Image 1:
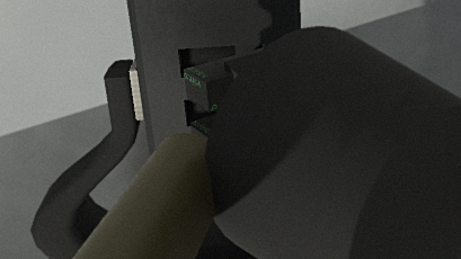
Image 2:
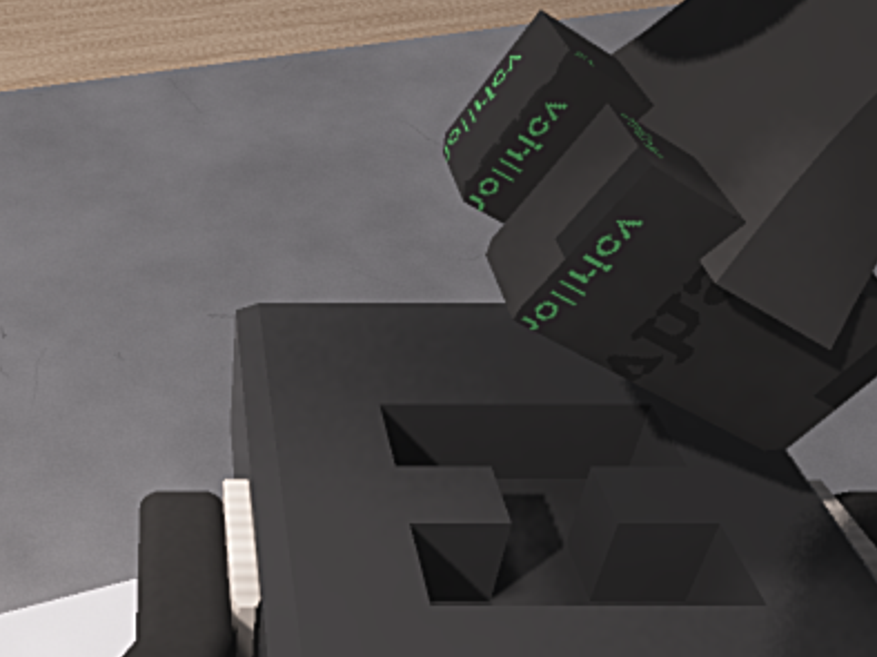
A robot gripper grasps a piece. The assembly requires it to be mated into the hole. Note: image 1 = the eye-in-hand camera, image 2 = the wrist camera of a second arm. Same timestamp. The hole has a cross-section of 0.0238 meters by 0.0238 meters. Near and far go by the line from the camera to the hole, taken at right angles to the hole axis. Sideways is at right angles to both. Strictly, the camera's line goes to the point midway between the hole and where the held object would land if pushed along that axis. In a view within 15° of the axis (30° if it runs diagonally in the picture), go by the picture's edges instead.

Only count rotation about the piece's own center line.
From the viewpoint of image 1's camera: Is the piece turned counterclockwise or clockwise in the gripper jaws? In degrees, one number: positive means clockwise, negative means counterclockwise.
2
